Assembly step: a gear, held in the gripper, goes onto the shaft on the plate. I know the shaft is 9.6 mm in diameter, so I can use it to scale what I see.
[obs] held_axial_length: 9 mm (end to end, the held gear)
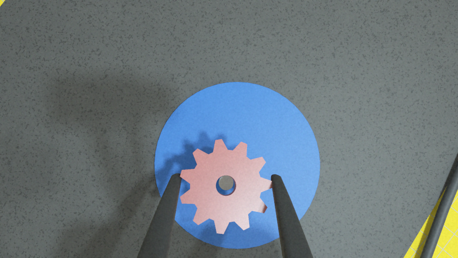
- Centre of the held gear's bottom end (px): [225, 184]
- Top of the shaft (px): [226, 182]
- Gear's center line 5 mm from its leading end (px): [225, 185]
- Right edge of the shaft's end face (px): [233, 182]
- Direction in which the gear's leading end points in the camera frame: [-0.06, 0.14, 0.99]
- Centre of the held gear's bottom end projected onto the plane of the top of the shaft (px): [225, 181]
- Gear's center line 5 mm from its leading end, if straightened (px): [225, 185]
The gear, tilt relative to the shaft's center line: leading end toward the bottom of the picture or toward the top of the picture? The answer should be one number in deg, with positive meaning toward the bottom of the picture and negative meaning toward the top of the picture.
+2
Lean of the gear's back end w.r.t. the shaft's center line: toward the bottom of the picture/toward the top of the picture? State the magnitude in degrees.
2° up
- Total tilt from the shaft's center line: 4°
